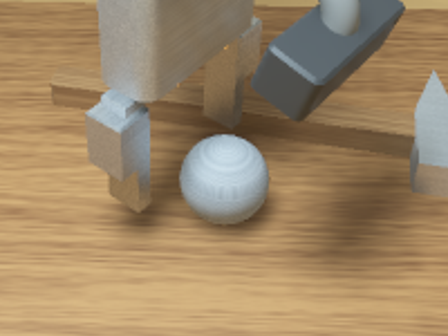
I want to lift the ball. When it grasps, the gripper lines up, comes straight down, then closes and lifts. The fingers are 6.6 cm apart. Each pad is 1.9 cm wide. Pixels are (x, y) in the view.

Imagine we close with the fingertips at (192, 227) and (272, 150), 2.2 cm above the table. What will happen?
It's held firmly, and lifts cleanly.
